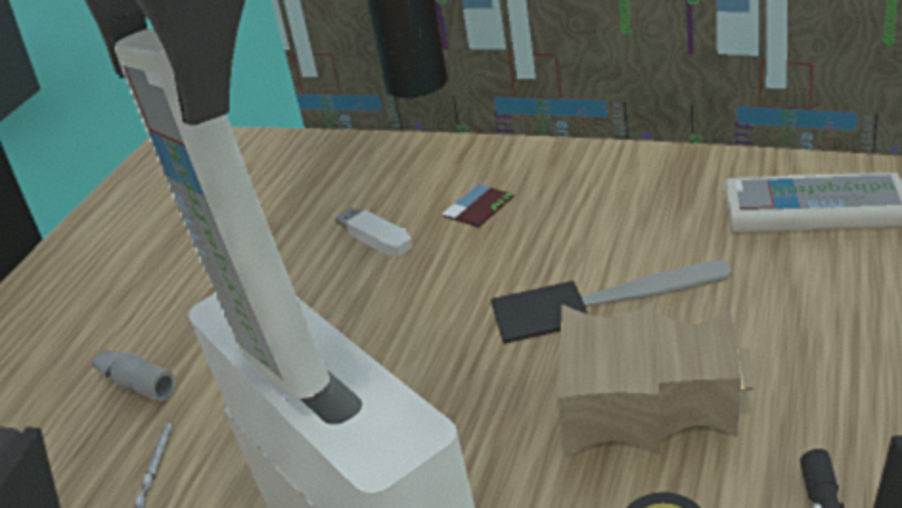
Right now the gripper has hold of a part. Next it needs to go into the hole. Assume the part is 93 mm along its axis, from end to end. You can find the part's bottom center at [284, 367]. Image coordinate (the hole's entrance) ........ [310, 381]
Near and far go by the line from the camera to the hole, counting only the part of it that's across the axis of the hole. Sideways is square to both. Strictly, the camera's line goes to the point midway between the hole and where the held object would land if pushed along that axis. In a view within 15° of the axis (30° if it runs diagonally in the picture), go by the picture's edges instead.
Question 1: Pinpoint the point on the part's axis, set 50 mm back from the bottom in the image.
[215, 202]
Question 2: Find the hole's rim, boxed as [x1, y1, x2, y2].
[263, 342, 361, 424]
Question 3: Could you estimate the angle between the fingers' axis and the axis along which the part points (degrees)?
12°
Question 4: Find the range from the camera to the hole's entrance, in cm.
25.2 cm
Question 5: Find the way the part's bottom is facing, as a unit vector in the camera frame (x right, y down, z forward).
[0.24, 0.85, 0.46]
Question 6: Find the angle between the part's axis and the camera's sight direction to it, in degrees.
59°
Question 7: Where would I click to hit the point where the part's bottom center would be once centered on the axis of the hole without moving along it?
[307, 371]
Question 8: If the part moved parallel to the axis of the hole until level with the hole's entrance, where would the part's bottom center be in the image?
[288, 377]
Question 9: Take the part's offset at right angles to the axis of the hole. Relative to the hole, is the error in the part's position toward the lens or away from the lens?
Away from the lens
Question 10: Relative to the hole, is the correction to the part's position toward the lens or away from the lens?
Toward the lens
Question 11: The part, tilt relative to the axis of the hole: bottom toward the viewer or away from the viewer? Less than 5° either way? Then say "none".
Toward
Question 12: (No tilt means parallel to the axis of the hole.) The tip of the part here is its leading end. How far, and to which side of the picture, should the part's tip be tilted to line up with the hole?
3° to the left
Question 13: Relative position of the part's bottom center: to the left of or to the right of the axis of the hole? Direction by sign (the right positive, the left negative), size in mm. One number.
-5.3
